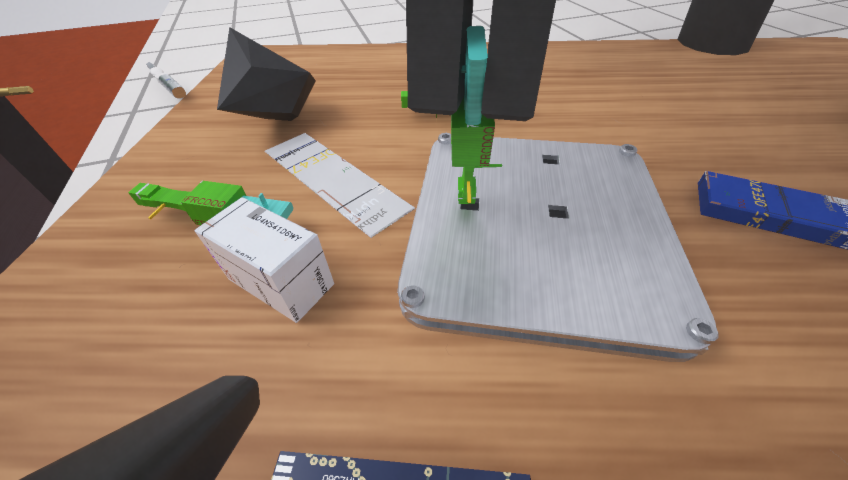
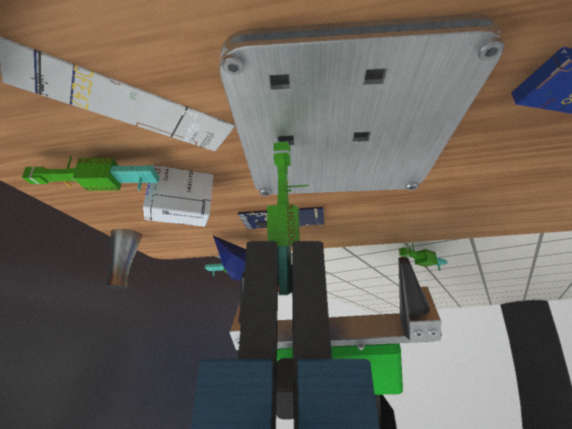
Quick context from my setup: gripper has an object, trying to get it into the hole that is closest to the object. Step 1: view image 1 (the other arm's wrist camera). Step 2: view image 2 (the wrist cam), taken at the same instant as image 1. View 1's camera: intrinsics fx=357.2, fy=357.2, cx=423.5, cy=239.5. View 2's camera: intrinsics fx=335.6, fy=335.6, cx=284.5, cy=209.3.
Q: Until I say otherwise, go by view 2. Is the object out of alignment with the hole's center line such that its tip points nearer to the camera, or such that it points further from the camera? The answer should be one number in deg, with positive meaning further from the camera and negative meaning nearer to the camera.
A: -17.4
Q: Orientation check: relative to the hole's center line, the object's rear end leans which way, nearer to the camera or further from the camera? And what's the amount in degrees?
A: Further, 17.4°
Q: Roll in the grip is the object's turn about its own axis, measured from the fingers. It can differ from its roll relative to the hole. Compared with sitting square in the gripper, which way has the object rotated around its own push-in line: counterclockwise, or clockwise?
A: It has rotated counterclockwise, by 11.1 degrees.
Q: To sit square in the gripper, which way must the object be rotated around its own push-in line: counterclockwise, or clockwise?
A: It must be rotated clockwise, by 11.1 degrees.
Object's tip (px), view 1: (466, 197)
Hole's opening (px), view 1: (470, 203)
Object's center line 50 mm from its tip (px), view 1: (473, 84)
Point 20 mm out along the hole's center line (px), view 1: (474, 157)
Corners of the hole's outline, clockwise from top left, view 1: (462, 197), (479, 198), (478, 210), (460, 208)
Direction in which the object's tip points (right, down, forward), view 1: [0.07, 0.43, 0.90]
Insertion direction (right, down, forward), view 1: [0.02, 0.68, 0.73]
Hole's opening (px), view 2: (285, 140)
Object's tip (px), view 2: (281, 144)
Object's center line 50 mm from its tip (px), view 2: (284, 265)
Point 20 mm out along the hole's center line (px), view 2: (286, 182)
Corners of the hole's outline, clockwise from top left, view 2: (277, 136), (293, 135), (293, 145), (278, 145)
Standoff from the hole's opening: 2 mm
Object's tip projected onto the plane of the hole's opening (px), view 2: (281, 139)
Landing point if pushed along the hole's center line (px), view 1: (465, 201)
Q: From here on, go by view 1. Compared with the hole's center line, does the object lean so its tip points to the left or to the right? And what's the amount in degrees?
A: Right, 0.4°
